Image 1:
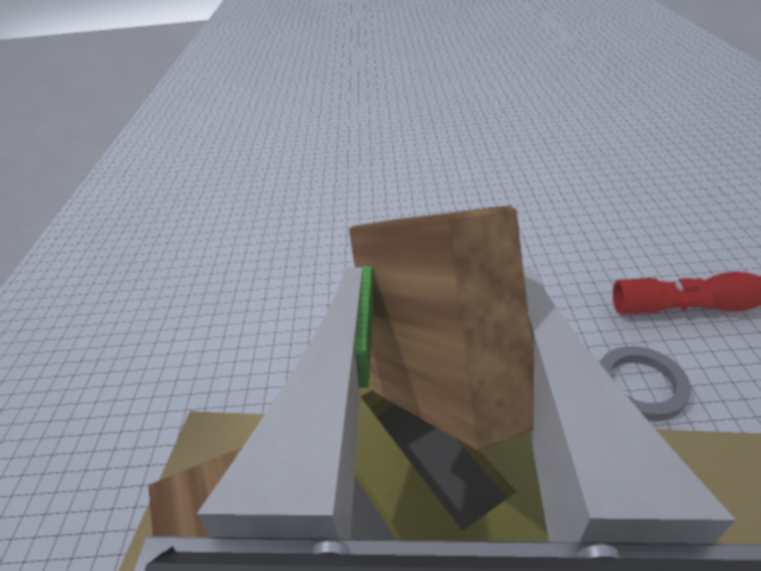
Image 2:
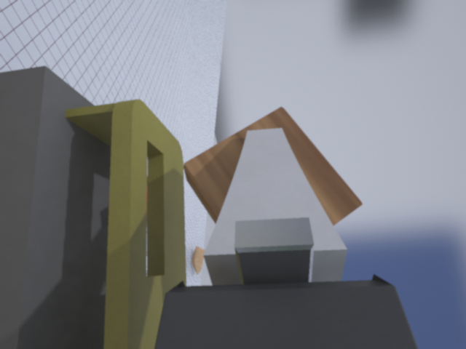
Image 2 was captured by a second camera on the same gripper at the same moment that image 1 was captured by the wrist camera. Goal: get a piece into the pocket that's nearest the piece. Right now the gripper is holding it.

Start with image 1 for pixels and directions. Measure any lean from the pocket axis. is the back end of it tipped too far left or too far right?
left
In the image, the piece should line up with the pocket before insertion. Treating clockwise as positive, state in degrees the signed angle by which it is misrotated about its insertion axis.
+2.4°
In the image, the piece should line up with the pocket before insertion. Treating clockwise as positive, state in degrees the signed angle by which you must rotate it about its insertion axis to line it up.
-2.4°
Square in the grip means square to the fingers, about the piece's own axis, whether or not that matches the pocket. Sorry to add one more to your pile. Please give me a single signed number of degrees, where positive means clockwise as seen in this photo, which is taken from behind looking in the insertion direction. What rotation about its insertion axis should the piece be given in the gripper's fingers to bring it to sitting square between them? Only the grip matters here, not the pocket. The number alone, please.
28.7
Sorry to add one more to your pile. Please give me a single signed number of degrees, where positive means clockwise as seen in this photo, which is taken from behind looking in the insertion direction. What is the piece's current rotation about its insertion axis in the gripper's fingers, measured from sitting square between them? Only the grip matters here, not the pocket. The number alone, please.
-28.7
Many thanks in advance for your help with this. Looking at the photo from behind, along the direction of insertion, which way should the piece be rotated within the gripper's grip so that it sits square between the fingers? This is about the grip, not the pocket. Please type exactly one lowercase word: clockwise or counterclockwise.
clockwise
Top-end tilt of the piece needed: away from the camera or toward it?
The top end needs tilting 32.7° toward the camera.
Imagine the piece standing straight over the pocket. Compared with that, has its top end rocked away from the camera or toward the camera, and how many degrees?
Away from the camera, 32.7 degrees.
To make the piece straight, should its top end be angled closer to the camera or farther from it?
It should be angled closer to the camera.
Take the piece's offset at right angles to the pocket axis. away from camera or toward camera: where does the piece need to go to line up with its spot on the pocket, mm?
away from camera, 6.6 mm
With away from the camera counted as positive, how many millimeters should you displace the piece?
6.6 mm
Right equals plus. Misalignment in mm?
3.8 mm
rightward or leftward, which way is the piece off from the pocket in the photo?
rightward
